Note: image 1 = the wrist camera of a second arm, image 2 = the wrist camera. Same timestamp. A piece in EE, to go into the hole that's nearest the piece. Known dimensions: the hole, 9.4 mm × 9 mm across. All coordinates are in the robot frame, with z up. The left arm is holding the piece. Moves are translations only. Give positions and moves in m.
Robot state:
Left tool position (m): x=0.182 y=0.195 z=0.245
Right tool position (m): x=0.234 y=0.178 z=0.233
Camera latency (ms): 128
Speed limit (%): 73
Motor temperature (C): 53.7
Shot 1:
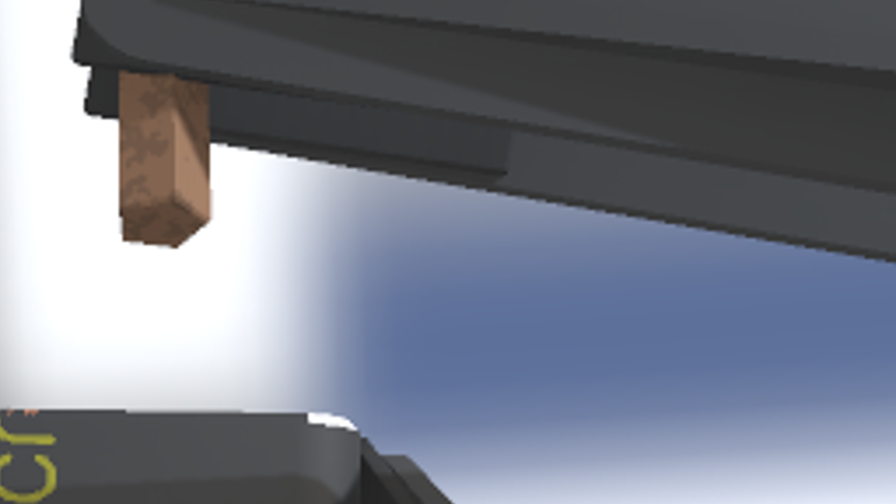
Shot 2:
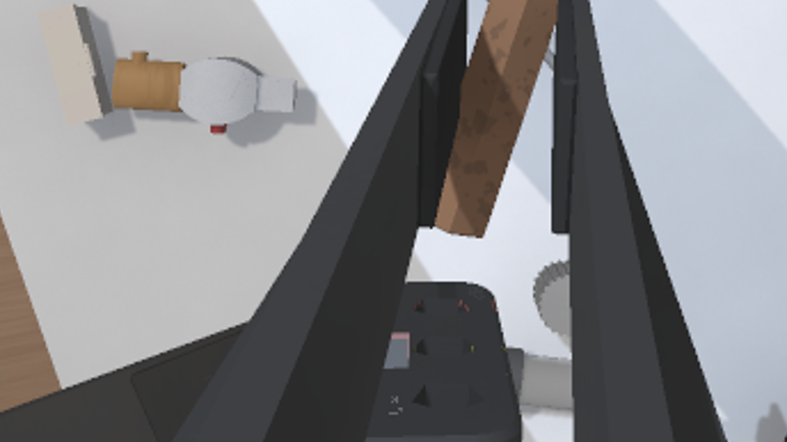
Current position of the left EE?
x=0.182 y=0.195 z=0.245
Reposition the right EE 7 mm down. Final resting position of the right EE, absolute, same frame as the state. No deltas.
x=0.234 y=0.178 z=0.226
